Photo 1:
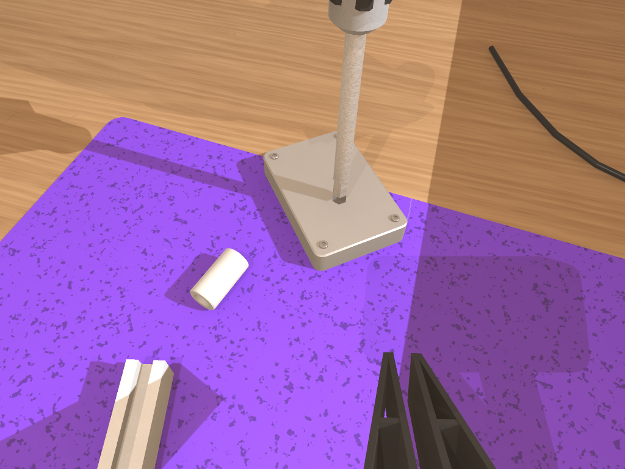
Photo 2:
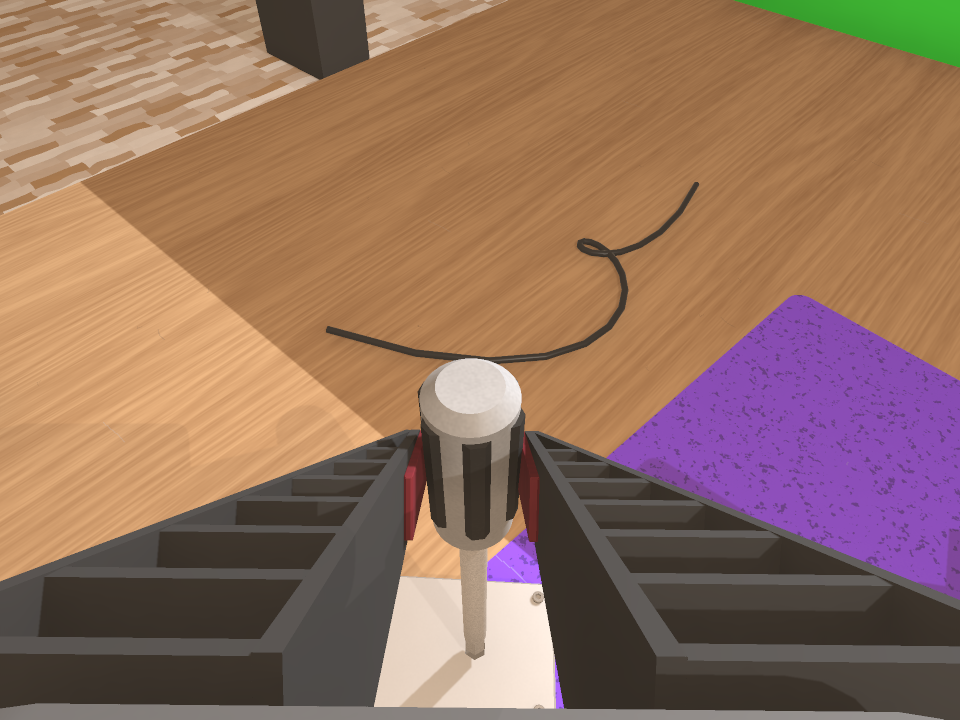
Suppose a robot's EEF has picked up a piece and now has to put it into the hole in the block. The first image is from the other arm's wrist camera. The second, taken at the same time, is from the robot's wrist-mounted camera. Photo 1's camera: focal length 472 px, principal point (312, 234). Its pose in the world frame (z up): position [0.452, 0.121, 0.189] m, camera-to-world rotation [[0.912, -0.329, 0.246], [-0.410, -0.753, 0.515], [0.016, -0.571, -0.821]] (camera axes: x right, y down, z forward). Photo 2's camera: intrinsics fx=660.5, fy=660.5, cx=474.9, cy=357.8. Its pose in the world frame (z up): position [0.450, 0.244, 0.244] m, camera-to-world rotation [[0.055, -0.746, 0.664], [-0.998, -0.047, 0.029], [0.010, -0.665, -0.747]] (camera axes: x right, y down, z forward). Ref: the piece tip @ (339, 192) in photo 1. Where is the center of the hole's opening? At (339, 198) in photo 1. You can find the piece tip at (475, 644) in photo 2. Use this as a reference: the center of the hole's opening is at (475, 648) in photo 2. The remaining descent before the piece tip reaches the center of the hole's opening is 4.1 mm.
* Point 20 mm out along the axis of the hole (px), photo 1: (342, 169)
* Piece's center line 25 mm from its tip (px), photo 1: (343, 154)
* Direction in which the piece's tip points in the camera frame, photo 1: [-0.02, 0.59, 0.81]
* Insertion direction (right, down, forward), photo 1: [-0.02, 0.57, 0.82]
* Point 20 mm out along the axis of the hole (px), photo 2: (475, 627)
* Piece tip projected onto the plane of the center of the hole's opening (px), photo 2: (475, 648)
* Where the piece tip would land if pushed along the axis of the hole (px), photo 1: (339, 198)
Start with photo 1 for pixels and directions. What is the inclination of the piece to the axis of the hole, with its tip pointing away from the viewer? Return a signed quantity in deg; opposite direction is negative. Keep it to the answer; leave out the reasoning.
-1
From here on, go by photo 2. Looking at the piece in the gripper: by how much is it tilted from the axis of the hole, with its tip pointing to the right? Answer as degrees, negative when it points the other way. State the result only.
1
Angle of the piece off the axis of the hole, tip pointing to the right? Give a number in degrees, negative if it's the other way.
1
